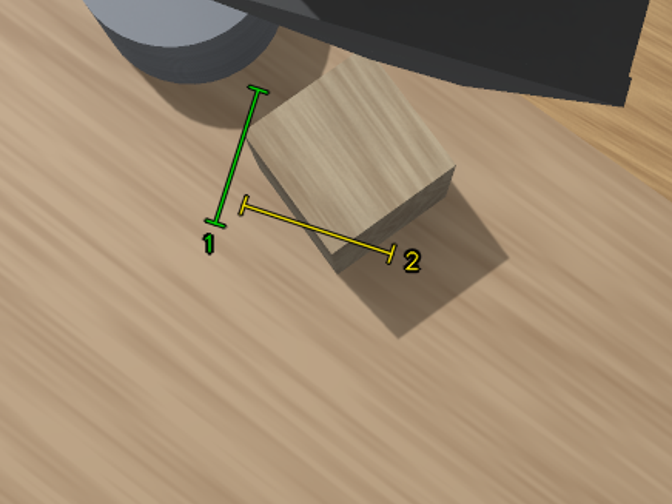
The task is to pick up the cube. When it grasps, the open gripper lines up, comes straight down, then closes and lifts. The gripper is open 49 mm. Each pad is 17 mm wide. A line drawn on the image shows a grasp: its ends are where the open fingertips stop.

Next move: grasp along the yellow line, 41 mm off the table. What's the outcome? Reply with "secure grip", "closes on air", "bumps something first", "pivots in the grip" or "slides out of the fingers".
slides out of the fingers
